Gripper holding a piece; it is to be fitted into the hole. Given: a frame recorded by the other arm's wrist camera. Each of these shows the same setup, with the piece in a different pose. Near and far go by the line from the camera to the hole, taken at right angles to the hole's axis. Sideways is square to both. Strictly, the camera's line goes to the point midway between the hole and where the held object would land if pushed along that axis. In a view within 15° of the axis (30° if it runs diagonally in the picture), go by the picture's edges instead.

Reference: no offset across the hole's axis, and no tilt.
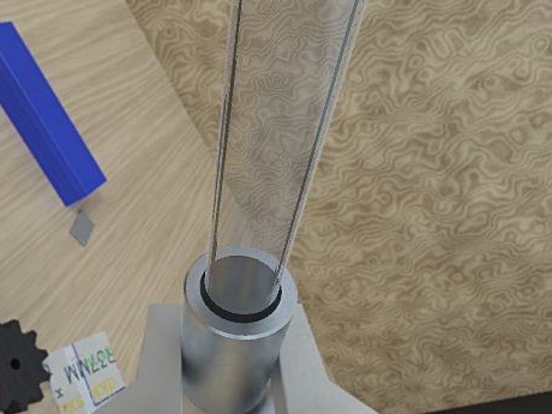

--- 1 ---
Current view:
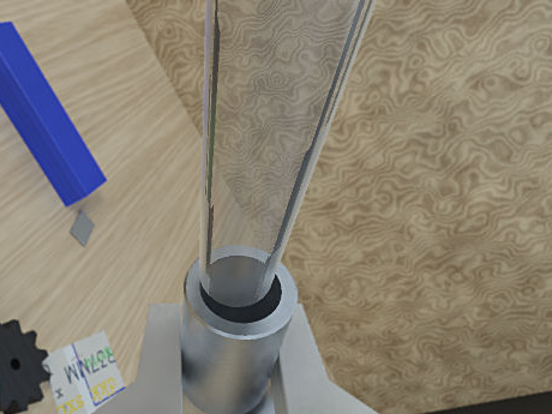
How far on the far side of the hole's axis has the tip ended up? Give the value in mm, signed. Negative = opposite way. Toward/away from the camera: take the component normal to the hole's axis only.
1
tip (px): (236, 272)
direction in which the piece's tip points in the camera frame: [0.04, 0.38, 0.92]

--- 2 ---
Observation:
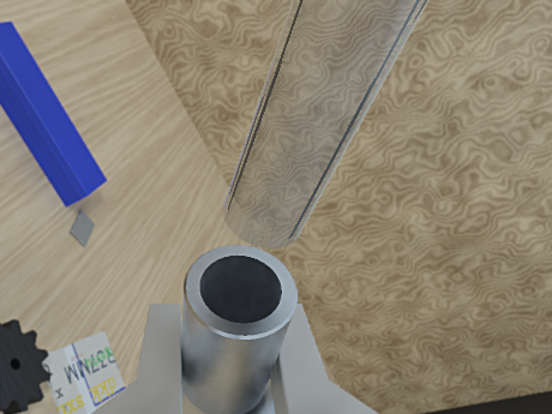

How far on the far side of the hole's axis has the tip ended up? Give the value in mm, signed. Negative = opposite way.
4

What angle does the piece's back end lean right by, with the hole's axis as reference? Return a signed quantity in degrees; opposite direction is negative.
8
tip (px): (262, 216)
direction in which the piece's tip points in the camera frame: [-0.14, 0.56, 0.82]

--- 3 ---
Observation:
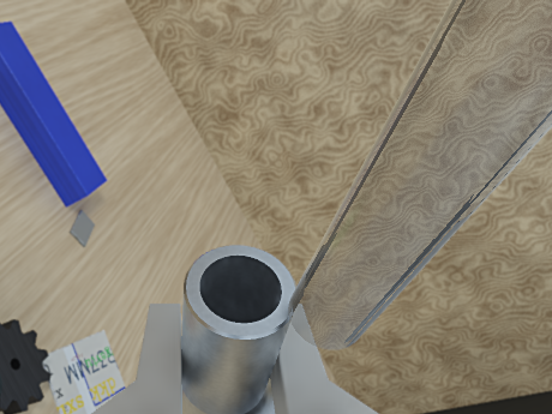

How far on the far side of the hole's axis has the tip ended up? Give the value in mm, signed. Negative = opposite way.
0

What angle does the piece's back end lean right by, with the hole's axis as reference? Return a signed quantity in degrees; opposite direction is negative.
5
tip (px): (326, 314)
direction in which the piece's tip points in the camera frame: [-0.05, 0.50, 0.86]

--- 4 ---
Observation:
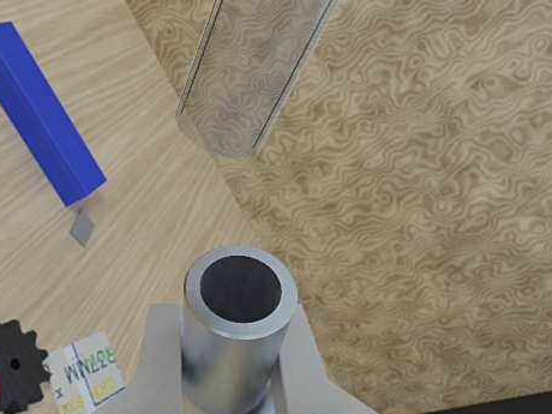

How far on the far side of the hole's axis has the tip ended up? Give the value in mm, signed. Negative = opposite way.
5

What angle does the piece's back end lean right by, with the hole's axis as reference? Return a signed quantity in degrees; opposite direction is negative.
16
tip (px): (219, 125)
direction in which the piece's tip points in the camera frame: [-0.27, 0.57, 0.78]

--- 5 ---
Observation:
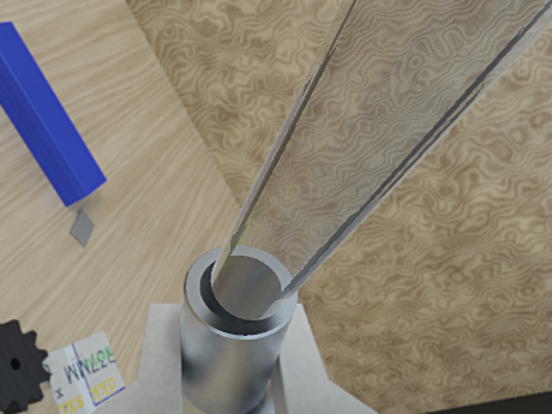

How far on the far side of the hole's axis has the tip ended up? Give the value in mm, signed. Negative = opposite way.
-3

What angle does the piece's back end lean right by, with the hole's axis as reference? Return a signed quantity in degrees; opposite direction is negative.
10
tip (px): (249, 282)
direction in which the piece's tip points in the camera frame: [-0.12, 0.38, 0.92]

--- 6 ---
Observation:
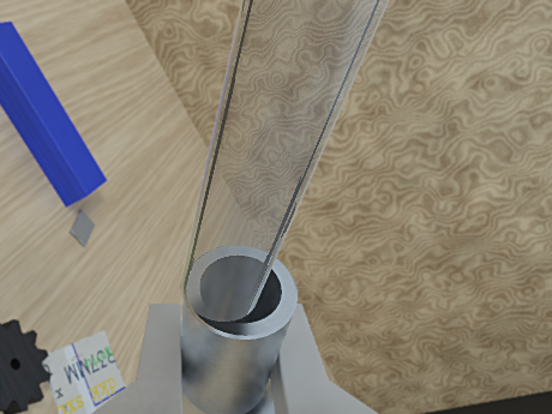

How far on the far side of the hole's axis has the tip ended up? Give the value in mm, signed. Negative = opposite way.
-4

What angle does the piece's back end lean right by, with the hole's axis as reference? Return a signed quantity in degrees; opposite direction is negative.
6
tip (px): (219, 288)
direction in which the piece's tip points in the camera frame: [-0.11, 0.60, 0.79]
